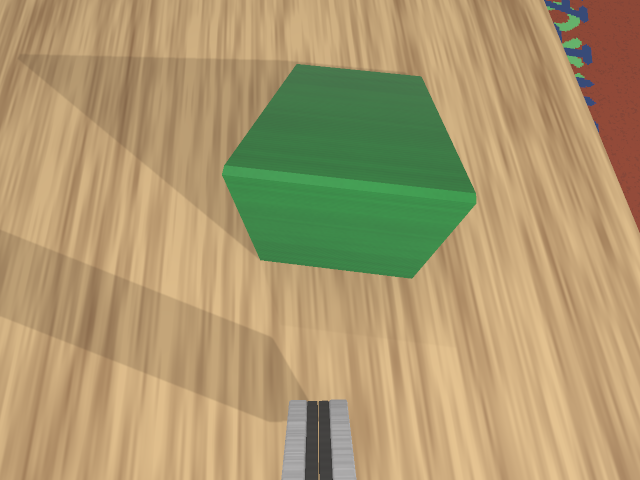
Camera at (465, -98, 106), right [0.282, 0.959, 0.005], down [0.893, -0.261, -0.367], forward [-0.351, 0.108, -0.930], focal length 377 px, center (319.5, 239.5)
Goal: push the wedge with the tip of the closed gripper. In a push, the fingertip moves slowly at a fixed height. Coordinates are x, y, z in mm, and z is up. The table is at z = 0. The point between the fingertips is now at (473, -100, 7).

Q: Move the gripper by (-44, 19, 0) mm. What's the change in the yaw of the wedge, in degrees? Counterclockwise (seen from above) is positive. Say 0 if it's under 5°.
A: 0
